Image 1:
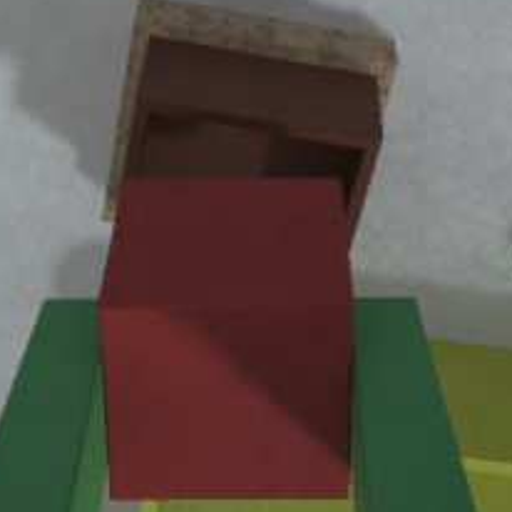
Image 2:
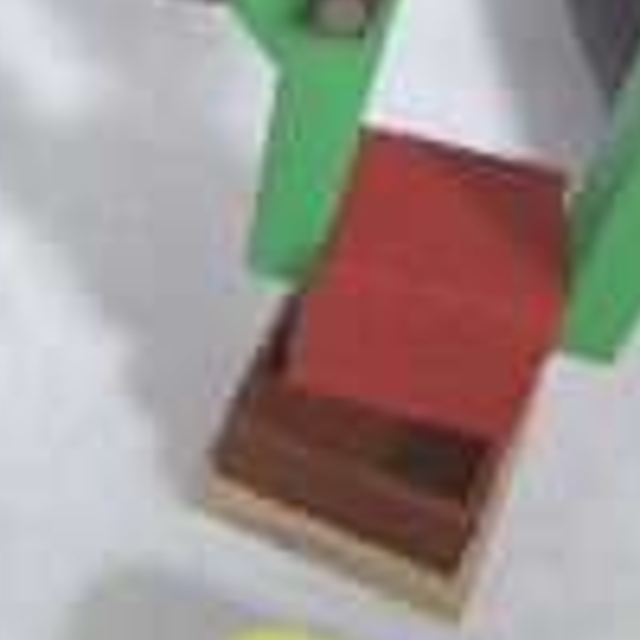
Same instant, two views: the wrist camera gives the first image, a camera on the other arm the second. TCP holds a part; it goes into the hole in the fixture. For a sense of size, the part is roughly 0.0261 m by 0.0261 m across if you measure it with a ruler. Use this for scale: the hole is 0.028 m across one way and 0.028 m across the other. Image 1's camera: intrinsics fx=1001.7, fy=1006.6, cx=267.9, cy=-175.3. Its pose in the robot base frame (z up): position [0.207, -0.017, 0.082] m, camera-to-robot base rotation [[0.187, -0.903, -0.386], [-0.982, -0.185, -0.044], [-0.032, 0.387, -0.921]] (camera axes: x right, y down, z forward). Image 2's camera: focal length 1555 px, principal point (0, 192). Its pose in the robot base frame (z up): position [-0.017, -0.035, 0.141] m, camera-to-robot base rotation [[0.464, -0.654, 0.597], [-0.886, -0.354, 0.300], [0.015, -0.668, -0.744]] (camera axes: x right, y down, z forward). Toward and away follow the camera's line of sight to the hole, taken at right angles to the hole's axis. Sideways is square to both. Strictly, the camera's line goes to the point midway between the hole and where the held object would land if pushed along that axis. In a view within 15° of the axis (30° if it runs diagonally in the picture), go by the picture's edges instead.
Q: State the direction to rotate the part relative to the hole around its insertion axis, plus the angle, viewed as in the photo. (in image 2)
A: clockwise, 11°
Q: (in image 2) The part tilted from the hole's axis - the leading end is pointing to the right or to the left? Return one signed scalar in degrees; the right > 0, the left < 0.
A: -1
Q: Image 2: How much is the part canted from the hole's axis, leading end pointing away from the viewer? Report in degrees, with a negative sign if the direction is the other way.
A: -6
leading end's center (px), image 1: (233, 266)
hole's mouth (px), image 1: (237, 213)
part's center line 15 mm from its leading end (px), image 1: (229, 363)
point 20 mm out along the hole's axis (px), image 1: (227, 344)
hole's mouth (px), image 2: (390, 375)
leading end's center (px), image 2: (404, 336)
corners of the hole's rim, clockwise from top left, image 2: (323, 259), (528, 339), (467, 506), (246, 413)
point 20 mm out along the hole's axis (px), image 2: (425, 276)
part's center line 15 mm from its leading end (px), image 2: (437, 249)
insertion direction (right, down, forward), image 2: [-0.02, 0.67, 0.74]
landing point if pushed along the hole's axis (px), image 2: (390, 376)
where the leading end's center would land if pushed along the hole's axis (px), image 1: (237, 215)
